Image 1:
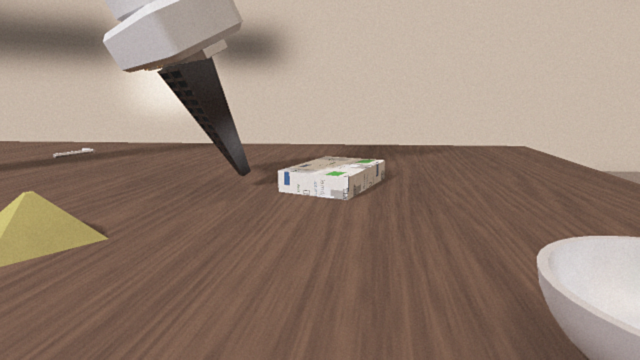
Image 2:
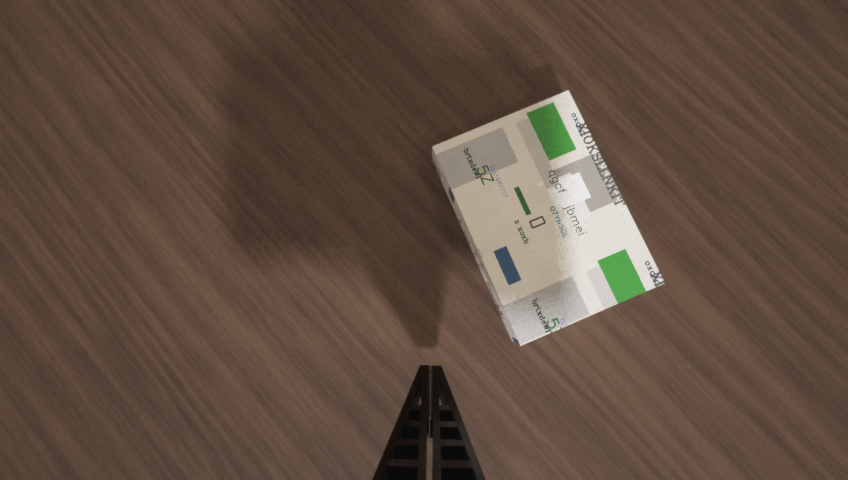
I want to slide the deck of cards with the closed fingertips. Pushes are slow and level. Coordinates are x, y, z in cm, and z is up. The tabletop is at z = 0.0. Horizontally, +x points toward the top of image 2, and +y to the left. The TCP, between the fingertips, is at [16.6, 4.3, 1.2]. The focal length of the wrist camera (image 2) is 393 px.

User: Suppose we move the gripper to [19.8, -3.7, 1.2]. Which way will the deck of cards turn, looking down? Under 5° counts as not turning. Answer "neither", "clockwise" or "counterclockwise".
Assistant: counterclockwise
